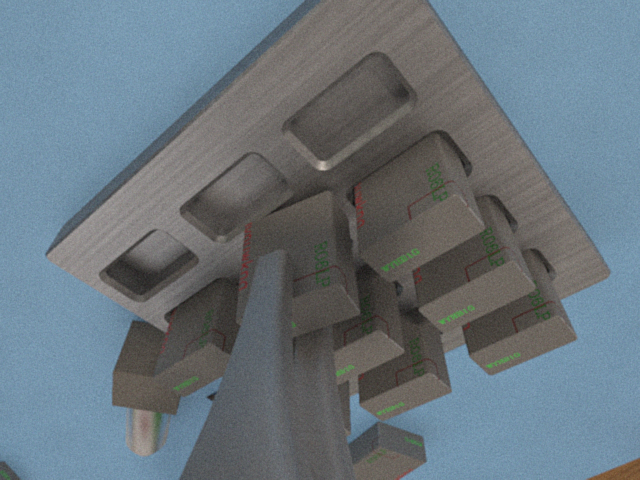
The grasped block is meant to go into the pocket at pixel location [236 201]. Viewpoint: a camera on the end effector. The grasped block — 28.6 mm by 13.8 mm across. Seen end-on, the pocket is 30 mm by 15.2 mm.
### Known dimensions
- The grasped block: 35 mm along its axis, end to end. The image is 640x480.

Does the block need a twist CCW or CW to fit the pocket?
It needs a 14° twist CCW.

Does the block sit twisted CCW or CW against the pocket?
It sits twisted 14° CW.

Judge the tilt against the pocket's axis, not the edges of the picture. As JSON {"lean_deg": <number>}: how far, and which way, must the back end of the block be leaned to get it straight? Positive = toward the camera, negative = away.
{"lean_deg": 2}

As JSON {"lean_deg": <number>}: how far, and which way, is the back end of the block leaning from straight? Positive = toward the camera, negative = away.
{"lean_deg": -2}

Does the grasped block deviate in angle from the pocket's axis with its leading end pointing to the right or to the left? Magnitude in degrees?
4 degrees left

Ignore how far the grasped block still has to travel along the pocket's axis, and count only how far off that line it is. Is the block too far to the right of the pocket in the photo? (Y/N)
Y

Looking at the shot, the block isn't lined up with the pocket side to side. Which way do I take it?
Left

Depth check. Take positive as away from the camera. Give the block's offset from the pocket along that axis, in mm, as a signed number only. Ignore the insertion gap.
+3.9

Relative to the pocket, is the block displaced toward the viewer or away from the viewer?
Away from the viewer
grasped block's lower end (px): (296, 223)
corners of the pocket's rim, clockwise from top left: (182, 211), (253, 154), (291, 190), (220, 241)
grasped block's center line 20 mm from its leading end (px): (297, 272)
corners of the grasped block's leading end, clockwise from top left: (243, 225), (329, 188), (349, 221), (266, 254)
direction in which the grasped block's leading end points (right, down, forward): [-0.04, -0.68, 0.73]
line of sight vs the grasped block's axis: 41 degrees
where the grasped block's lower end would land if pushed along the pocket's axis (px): (296, 221)
